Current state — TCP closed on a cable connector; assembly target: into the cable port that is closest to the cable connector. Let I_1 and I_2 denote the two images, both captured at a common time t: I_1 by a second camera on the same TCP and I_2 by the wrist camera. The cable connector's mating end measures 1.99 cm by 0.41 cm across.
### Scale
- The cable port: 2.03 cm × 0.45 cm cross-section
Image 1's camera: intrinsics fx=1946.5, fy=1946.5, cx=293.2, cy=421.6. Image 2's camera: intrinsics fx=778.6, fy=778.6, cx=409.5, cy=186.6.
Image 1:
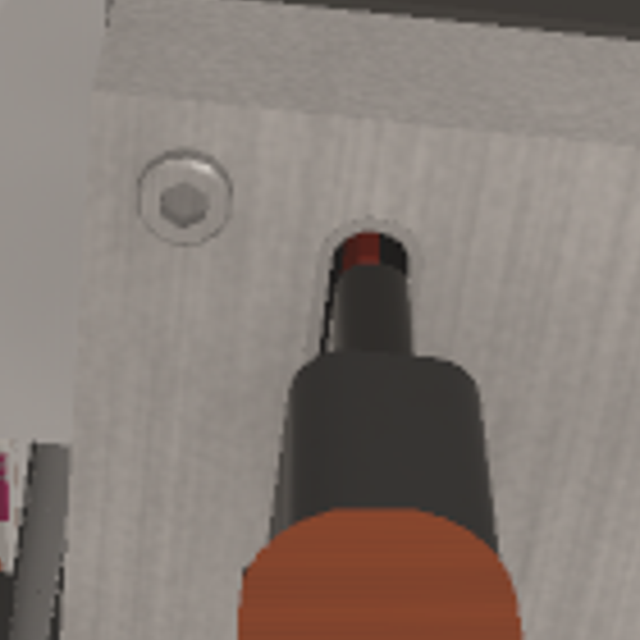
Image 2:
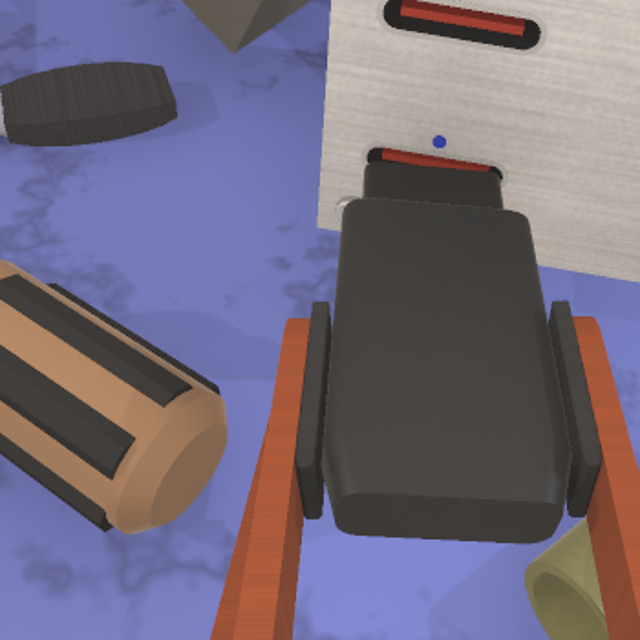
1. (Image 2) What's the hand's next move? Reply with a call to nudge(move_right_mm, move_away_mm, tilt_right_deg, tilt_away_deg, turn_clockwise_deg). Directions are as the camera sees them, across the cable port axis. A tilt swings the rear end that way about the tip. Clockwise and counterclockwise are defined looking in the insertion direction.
nudge(0.2, 0.0, -7, 1, 0)

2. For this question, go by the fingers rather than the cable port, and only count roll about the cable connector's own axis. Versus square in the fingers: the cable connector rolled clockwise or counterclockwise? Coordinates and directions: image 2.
Clockwise

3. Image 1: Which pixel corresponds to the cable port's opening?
(352, 383)

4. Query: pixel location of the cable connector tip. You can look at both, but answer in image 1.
(353, 398)

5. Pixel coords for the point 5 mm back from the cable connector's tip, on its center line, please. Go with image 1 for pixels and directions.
(355, 455)

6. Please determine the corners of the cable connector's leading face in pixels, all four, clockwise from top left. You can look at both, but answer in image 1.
(339, 258), (413, 264), (365, 524), (299, 519)

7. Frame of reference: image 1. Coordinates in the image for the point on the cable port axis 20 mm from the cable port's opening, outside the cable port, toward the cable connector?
(361, 590)

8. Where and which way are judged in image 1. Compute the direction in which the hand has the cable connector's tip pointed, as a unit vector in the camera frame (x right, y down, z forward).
[0.00, -0.64, 0.77]

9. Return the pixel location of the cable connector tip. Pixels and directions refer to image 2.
(432, 176)

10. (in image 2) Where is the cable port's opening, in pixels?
(434, 167)

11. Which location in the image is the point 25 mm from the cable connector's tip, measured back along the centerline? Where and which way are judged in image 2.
(438, 307)

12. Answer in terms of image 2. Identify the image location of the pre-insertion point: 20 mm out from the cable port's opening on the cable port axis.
(420, 265)

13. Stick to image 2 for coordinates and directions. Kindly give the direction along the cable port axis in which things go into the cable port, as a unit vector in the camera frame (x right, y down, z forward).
[0.11, -0.65, 0.75]

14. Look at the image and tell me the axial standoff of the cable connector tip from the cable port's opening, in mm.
2

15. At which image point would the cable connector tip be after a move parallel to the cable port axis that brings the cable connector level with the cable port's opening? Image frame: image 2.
(433, 167)

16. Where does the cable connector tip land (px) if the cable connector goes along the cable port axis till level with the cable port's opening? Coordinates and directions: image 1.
(352, 380)
